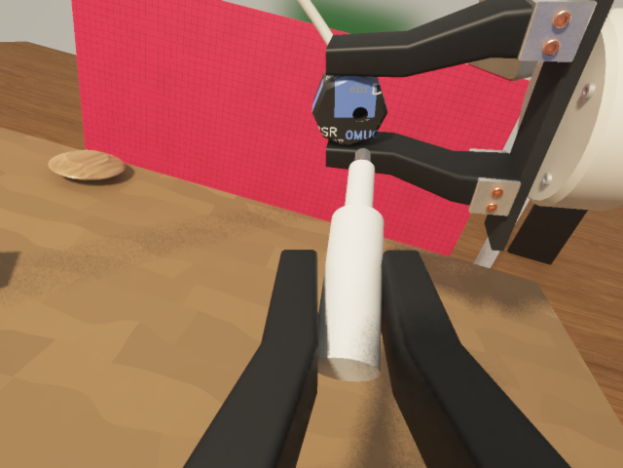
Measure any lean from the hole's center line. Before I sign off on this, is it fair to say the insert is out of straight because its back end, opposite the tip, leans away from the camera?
Yes
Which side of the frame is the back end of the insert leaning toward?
Left
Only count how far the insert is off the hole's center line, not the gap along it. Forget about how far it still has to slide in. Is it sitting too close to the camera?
No
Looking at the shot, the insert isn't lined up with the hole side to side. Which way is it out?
Left
